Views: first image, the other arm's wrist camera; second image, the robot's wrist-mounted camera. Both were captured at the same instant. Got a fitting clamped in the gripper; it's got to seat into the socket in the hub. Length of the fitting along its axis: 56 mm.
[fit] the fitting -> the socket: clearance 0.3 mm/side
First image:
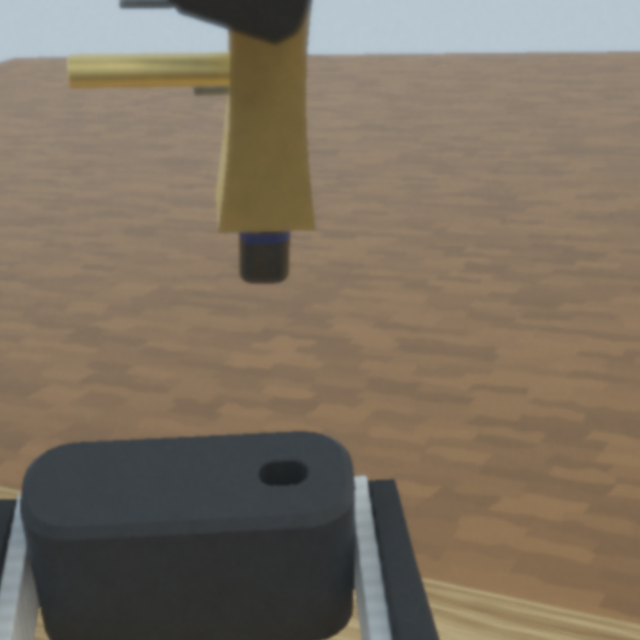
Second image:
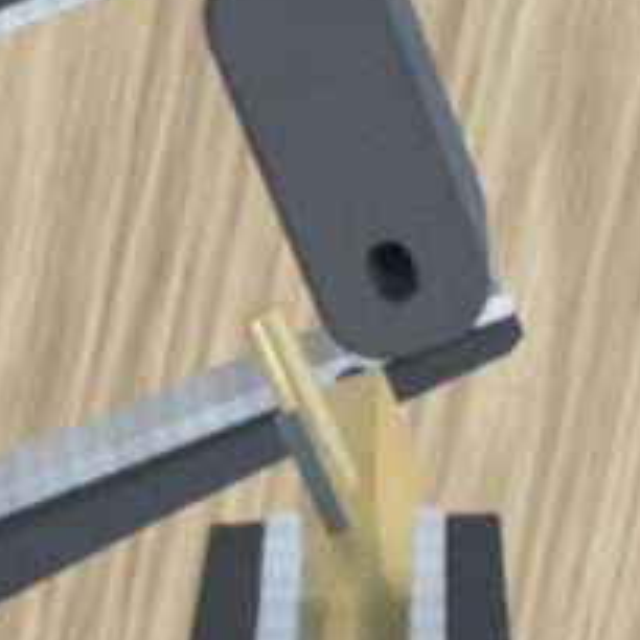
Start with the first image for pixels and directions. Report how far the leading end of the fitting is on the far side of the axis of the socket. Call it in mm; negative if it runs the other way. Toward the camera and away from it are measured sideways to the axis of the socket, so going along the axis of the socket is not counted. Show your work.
The first image: tip at [264, 274], socket at [283, 472]
The second image: tip at [360, 393], socket at [392, 272]
Let g be the gap along the axis, d the offset away from the first image's camera, and s the offset to the right in the first image
s ≈ -0.9 mm
In the first image it looks 14.5 mm out along the axis: 0.7 g + 0.71 d = 14.5
In the second image it looks -1.4 mm across the axis (right is positive): 0.93 d + 0.38 s = -1.4
Solving: g = 21.9 mm, d = -1.1 mm
=> -1.1

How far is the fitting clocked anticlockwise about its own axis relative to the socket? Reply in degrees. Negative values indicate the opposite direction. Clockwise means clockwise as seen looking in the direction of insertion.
1

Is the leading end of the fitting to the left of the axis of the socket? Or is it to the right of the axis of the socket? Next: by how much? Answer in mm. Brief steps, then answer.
Tip at [264, 274], socket at [283, 472]
Gap along the axis ≈ 21.9 mm
Pushed straight in, it lands at [272, 482]
Its miss has a component of 11.3 px to the left
Scale that way ≈ 11.89 px/mm
Offset = 11.3 / 11.89 = 1.0 mm
=> Left, 1.0 mm

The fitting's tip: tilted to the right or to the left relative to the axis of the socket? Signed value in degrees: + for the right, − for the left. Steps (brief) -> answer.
Tip at [264, 274]
10 mm back along its center line: [265, 158]
If it were straight, that would be at [259, 159]
The difference has a component of 5.9 px to the right
At about 14.5 px/mm, that's 5.9 / 14.5 = 0.4 mm
Its rear end leans asin(0.4 / 10) = 2° that way, so its tip points to the left
=> -2
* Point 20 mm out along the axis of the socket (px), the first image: [277, 285]
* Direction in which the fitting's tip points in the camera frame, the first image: [-0.03, 0.77, 0.63]
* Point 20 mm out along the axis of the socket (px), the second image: [386, 389]
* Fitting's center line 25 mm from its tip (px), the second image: [360, 608]
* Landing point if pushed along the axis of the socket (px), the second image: [371, 264]
